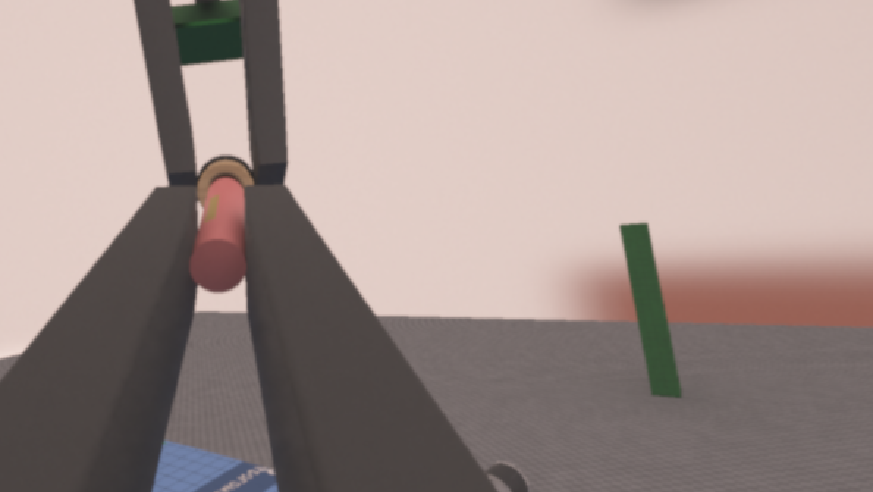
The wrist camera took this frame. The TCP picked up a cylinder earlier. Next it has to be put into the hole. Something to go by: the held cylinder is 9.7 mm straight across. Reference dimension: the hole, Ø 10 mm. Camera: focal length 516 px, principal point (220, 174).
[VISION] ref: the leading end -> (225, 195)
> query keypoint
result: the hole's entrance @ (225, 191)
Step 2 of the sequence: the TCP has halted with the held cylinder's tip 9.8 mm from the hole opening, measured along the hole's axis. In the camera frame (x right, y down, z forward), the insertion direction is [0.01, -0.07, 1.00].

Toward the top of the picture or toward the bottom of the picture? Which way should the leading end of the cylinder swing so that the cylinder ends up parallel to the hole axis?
Down

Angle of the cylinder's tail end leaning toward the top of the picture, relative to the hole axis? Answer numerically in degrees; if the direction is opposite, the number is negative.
-7

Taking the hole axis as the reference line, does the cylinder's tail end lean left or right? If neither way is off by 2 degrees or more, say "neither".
neither
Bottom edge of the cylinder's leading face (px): (225, 212)
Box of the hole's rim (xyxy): [208, 174, 243, 208]
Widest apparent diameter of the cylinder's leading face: 36 px
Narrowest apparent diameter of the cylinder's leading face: 35 px
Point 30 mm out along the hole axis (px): (225, 205)
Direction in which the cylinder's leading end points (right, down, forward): [0.04, -0.19, 0.98]
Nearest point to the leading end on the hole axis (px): (225, 195)
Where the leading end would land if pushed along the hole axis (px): (225, 191)
